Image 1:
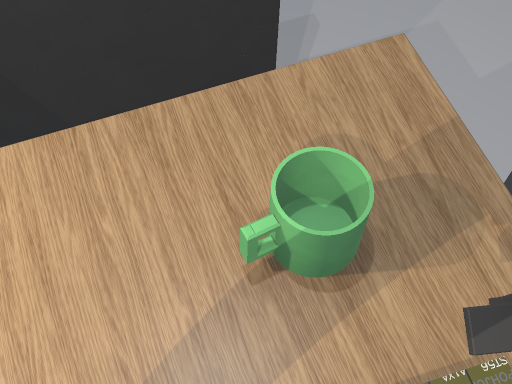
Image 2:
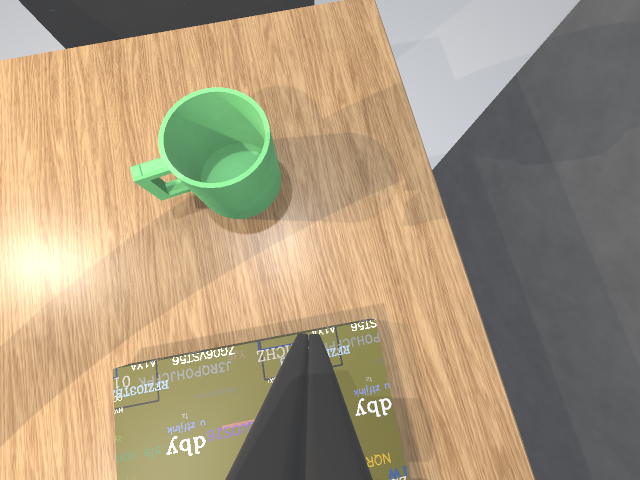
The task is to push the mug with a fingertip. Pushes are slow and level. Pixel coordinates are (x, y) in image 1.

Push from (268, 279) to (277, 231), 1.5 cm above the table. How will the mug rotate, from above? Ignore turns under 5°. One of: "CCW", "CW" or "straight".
CW
